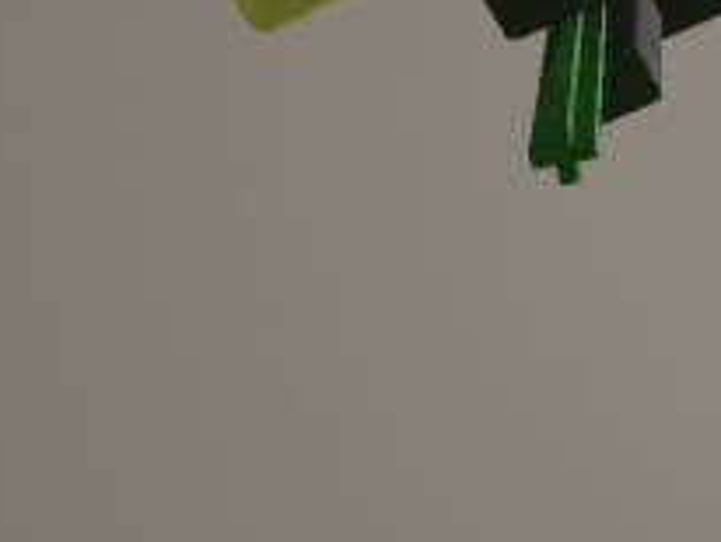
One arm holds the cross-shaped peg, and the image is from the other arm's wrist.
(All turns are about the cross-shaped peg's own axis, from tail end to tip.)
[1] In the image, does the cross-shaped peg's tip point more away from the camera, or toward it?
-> Toward
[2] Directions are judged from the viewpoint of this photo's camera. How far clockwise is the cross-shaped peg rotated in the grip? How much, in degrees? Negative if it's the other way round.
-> 16
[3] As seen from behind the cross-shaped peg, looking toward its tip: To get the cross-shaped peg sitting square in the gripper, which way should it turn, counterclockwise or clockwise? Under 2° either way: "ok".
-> Clockwise
